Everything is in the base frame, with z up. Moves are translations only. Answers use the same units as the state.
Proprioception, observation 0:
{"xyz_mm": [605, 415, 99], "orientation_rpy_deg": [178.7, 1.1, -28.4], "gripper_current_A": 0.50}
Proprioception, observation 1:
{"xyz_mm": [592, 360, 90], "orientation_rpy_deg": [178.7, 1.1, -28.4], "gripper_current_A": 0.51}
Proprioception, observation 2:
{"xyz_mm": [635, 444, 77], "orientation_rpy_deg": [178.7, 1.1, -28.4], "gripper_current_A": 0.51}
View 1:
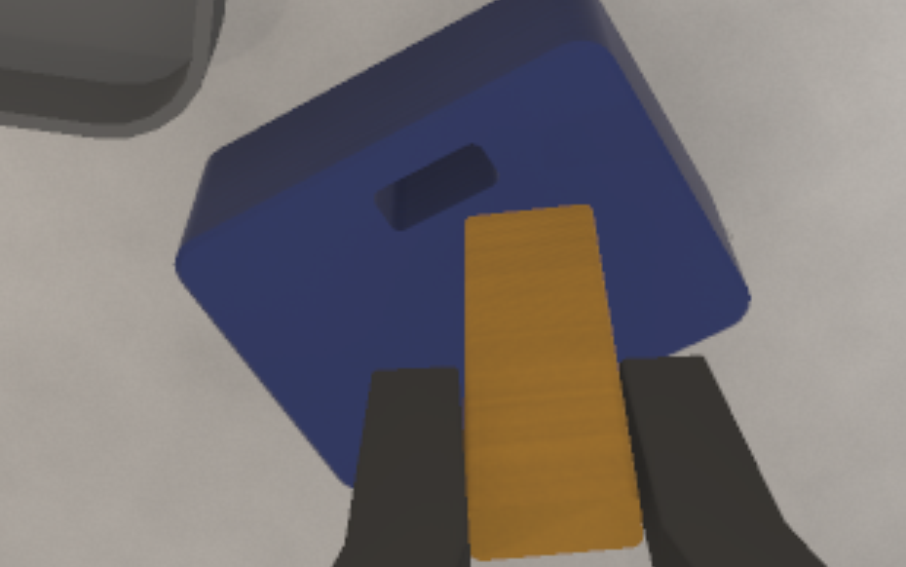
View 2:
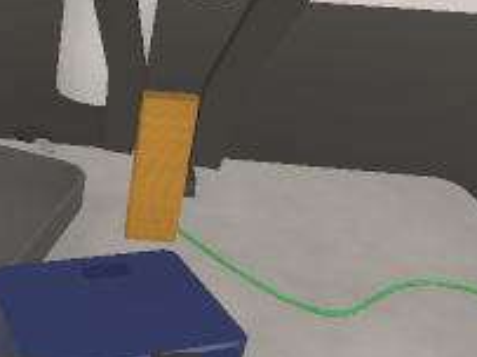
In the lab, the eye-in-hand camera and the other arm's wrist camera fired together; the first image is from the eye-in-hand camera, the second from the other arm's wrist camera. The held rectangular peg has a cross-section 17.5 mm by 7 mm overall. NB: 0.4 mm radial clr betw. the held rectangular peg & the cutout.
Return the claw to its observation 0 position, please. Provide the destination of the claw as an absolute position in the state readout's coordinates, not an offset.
[605, 415, 99]
